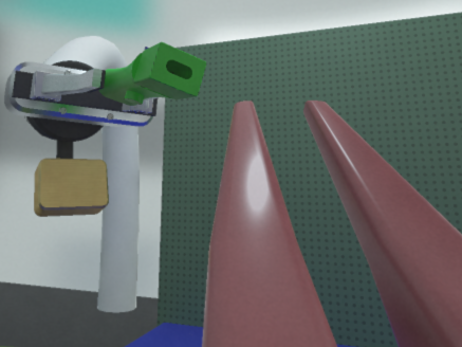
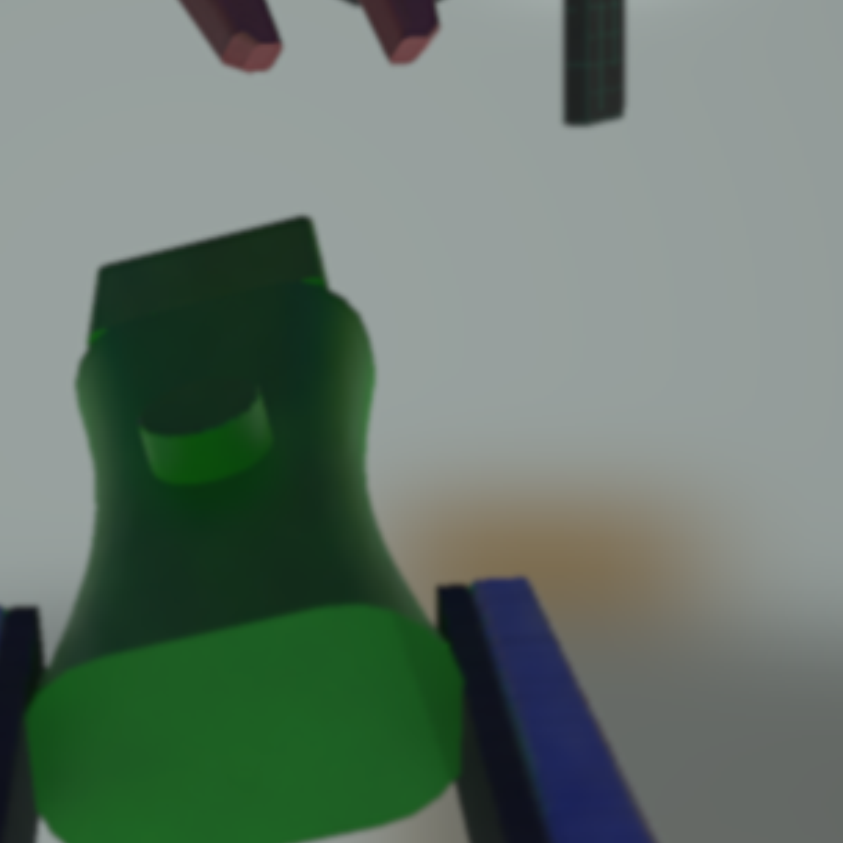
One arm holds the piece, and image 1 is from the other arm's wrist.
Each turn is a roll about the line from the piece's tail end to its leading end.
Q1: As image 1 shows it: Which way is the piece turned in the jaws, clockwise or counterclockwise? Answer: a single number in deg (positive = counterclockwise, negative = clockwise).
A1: -11
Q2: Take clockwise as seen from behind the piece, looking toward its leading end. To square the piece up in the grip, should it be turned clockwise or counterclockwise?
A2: clockwise
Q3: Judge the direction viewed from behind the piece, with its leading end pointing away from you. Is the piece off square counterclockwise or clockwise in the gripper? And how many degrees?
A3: 11 deg counterclockwise
